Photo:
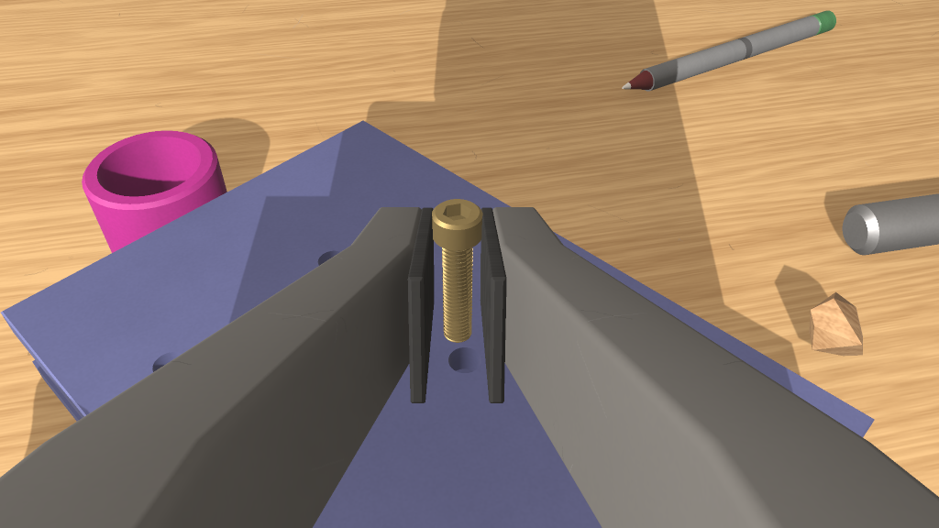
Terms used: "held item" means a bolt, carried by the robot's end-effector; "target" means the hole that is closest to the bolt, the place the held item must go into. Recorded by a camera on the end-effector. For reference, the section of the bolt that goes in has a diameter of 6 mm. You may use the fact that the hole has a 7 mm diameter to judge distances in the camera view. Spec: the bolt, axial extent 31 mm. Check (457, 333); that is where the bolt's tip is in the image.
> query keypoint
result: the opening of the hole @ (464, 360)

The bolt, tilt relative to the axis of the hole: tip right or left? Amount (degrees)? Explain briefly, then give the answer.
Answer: Tip at (457, 333)
30 mm back along its center line: (457, 217)
If it were straight, that would be at (457, 224)
The difference has a component of 0.5 px left
At about 5.51 px/mm, that's 0.5 / 5.51 = 0.1 mm
Its top leans asin(0.1 / 30) = 0° that way
Answer: 0°
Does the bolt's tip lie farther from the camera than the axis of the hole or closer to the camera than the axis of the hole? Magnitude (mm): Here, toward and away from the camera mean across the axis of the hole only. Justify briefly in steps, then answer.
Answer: Tip at (457, 333), hole at (464, 360)
Gap along the axis ≈ 6.3 mm
Pushed straight in, it lands at (457, 352)
Its miss has a component of 7.6 px farther from the camera
Scale that way ≈ 3.67 px/mm
Offset = 7.6 / 3.67 = 2.1 mm
Answer: farther, 2.1 mm
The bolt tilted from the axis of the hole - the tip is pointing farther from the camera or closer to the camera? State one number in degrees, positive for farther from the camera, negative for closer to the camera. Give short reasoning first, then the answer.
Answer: Tip at (457, 333)
30 mm back along its center line: (457, 217)
If it were straight, that would be at (457, 224)
The difference has a component of 7.3 px farther from the camera
At about 3.61 px/mm, that's 7.3 / 3.61 = 2.0 mm
Its top leans asin(2.0 / 30) = 4° that way, so its tip points closer to the camera
Answer: -4
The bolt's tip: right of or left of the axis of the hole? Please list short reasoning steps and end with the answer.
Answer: Tip at (457, 333), hole at (464, 360)
Gap along the axis ≈ 6.3 mm
Pushed straight in, it lands at (457, 352)
Its miss has a component of 7.2 px left
Scale that way ≈ 4.68 px/mm
Offset = 7.2 / 4.68 = 1.5 mm
Answer: left
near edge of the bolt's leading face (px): (457, 343)
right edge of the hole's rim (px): (481, 360)
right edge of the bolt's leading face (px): (471, 333)
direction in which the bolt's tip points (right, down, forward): [0.00, 0.76, 0.65]
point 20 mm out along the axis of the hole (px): (465, 295)
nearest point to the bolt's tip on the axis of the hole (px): (464, 340)
